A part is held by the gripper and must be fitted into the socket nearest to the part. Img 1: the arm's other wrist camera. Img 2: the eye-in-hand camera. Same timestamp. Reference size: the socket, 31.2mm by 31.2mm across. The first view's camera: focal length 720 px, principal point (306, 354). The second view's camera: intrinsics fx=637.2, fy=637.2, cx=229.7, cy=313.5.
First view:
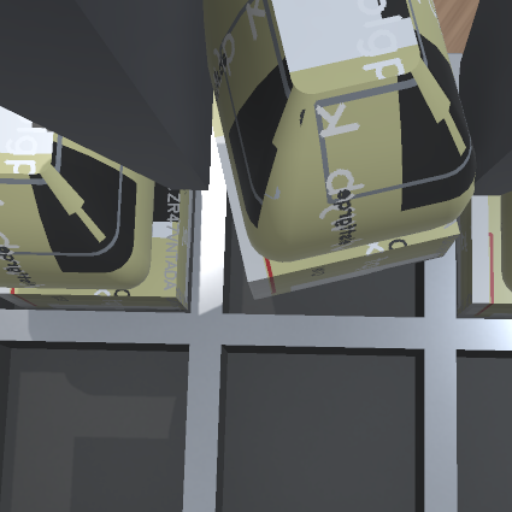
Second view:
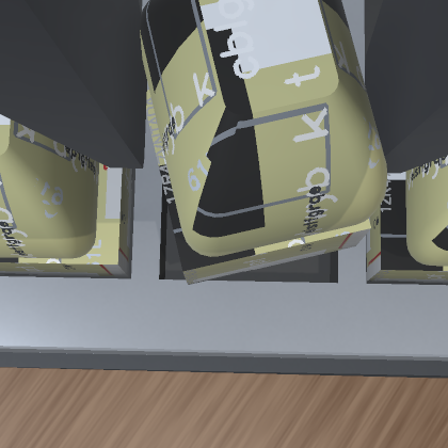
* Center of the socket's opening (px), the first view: (325, 217)
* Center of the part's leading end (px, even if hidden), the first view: (326, 190)
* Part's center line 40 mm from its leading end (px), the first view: (338, 35)
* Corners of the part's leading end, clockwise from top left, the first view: (219, 126), (391, 88), (435, 255), (258, 296)
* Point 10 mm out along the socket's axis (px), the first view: (327, 195)
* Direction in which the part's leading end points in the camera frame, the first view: [0.00, 0.12, 0.99]
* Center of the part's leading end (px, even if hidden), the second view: (251, 186)
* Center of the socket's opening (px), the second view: (250, 194)
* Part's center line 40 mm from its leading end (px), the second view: (265, 60)
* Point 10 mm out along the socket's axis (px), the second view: (251, 175)
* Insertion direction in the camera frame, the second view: [0.00, 0.12, 0.99]
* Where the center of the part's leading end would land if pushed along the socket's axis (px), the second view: (250, 202)
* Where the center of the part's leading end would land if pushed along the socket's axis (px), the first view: (324, 208)
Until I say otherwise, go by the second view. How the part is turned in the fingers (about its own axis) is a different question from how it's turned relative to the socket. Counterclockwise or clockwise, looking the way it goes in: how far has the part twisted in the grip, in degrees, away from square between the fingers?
counterclockwise, 14.3 degrees
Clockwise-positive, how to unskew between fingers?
+14.3°
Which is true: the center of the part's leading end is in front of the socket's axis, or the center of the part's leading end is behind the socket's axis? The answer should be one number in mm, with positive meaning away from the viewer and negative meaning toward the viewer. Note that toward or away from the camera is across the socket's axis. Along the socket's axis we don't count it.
-1
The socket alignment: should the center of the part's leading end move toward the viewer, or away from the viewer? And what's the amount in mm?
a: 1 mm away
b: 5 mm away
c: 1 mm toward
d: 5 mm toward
a
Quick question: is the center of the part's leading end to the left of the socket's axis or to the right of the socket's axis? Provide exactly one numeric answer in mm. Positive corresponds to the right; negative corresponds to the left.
0
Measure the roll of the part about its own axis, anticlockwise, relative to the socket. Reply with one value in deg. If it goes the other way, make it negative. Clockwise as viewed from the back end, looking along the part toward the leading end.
+14.3
